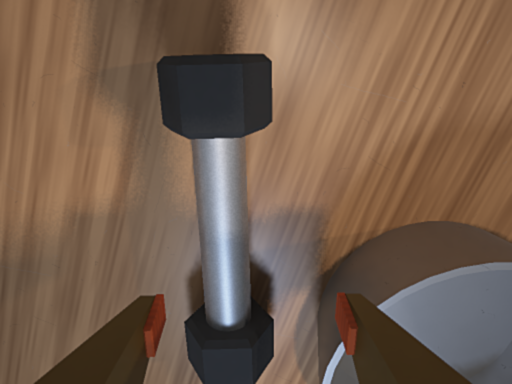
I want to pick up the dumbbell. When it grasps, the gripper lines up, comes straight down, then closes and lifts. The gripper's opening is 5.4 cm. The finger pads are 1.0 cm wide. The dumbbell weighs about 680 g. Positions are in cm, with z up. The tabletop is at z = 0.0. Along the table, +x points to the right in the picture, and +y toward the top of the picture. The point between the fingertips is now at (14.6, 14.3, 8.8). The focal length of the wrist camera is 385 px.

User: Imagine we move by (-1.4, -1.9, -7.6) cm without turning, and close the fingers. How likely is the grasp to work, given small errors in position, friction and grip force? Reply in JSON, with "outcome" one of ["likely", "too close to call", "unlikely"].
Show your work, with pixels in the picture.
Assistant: Open fingertips: (171, 245) and (276, 245)
Their height above the table: 1.3 cm
Way in: clear.
The fingers overlap it by 2.0 cm from their tips.
Width at the pads: 2.3 cm
Once gripped, the pads press on it head-on.
Weight: about 680 g
Center of mass: (223, 231), 1.2 cm horizontally from the middle of where it's gripped
The pads can hold that.
Answer: {"outcome": "likely"}
